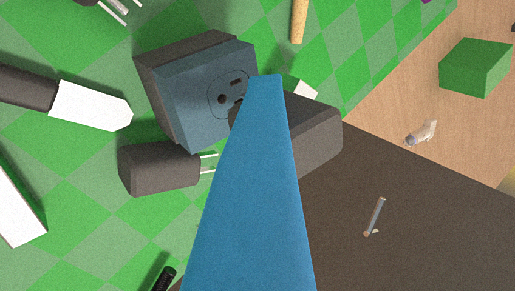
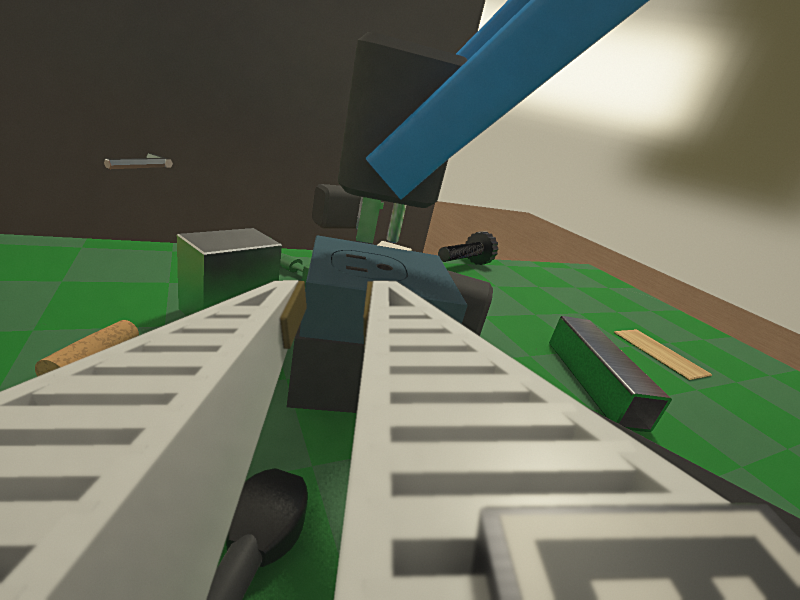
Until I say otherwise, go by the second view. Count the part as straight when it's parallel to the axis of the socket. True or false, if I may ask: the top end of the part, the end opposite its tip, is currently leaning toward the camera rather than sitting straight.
True
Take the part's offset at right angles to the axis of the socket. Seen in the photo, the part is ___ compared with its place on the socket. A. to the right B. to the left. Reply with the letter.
A
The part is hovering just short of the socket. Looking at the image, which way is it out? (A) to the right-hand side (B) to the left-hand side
A
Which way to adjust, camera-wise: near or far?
Near.
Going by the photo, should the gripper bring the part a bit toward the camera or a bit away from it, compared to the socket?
A bit toward the camera, 4.5 mm.
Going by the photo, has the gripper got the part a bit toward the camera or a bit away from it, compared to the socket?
A bit away from the camera, 4.5 mm.
